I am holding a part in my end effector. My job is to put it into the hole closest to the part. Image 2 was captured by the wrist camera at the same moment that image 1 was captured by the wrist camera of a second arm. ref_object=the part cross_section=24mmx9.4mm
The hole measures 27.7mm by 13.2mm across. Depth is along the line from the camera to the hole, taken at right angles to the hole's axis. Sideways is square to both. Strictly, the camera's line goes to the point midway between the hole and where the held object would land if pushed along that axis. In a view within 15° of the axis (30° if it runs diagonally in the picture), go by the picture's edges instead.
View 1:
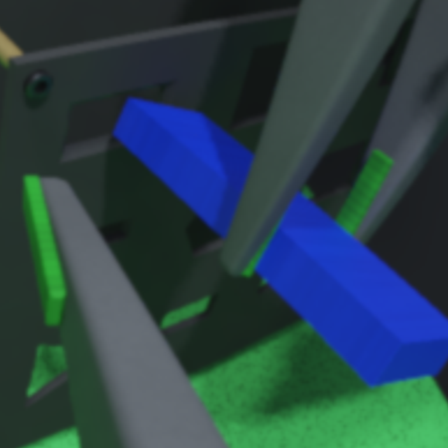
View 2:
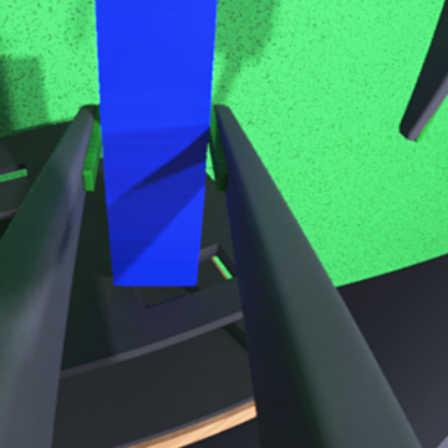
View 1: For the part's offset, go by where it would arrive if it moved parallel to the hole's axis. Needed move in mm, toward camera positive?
6.6 mm

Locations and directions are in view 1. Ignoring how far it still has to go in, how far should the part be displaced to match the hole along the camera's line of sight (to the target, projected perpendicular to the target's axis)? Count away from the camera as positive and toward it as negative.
-6.6 mm

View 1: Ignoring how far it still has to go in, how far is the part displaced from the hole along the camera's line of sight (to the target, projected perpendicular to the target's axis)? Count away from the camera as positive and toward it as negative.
+6.6 mm

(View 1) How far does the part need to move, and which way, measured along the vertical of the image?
5.9 mm toward the bottom

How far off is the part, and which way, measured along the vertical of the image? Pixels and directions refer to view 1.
5.9 mm toward the top

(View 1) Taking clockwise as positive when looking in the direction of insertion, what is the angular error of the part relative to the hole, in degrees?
19°

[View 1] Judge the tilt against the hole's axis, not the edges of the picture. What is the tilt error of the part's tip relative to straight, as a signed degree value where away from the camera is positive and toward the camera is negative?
+9°

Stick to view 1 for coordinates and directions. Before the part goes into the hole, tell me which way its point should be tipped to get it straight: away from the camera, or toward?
Toward

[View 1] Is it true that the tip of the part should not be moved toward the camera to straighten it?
No

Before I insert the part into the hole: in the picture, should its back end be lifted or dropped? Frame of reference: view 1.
Dropped
